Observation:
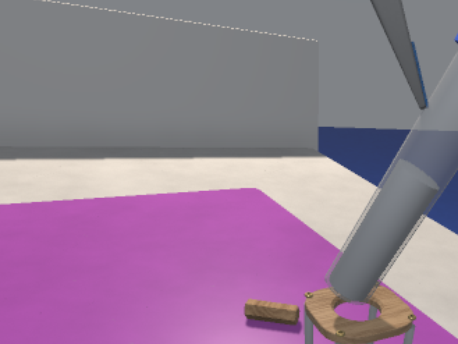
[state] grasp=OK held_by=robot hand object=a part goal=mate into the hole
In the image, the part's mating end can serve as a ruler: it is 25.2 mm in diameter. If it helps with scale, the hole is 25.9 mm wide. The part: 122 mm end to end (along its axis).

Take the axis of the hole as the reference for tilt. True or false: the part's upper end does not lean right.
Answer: false

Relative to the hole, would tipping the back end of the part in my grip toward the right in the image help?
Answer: No

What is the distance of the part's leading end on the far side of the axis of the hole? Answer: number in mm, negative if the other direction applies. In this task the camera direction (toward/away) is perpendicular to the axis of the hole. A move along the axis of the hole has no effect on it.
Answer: -3

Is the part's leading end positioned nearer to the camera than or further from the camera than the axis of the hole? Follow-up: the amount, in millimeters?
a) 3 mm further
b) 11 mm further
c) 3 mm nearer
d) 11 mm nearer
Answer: c
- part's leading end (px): [346, 289]
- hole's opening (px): [358, 306]
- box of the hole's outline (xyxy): [333, 294, 381, 319]
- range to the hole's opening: 22.9 cm
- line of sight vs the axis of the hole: 59°
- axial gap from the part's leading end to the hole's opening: 11 mm
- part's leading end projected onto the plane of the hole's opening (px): [345, 308]
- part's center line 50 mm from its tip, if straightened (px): [351, 190]
